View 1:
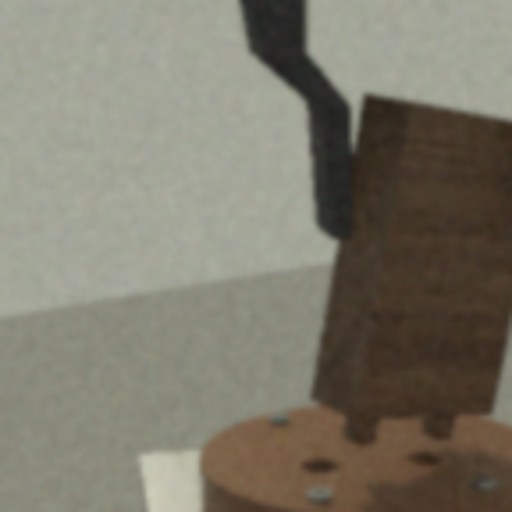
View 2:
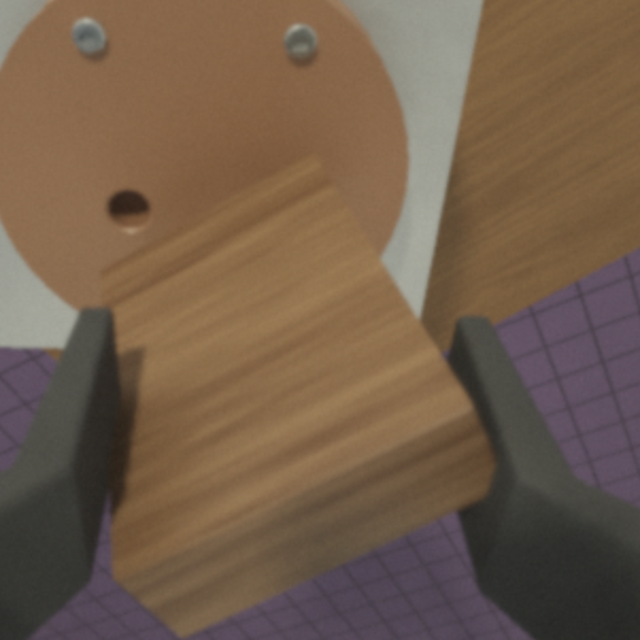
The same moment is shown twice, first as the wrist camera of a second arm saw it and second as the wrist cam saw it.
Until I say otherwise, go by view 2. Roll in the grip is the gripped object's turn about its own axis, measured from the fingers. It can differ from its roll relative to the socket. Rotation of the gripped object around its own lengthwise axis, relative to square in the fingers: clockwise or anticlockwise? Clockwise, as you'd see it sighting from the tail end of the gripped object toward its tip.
Anticlockwise
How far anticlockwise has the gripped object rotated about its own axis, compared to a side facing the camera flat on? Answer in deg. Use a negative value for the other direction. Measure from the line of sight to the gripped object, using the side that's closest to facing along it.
13
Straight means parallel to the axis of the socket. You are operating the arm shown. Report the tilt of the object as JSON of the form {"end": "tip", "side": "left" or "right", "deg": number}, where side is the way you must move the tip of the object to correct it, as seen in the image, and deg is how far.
{"end": "tip", "side": "right", "deg": 10}
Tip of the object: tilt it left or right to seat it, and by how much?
Right by 10°
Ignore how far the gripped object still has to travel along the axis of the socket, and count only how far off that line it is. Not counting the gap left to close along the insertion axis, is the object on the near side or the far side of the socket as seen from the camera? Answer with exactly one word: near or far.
near
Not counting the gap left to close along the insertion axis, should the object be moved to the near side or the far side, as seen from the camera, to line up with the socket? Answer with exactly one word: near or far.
far
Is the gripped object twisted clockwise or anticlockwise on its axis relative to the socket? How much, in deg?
Anticlockwise, 29°
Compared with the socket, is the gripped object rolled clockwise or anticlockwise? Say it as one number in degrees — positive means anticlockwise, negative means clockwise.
29
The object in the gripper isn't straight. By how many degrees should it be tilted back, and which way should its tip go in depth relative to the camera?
2°, tip toward the camera
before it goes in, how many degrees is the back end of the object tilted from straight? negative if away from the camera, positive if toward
+2°
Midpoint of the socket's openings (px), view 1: [374, 461]
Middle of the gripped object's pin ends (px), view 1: [398, 438]
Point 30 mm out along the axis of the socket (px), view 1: [375, 331]
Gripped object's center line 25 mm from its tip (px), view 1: [419, 330]
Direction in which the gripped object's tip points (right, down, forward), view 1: [-0.16, 0.96, 0.25]
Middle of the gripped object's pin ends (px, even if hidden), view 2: [218, 224]
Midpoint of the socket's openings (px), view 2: [190, 212]
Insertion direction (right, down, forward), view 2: [0.01, -0.59, 0.81]
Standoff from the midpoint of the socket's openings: 5.1 mm
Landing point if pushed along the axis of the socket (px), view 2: [219, 212]
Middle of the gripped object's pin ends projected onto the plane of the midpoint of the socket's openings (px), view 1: [397, 459]
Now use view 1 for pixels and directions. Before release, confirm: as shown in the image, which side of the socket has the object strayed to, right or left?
Right
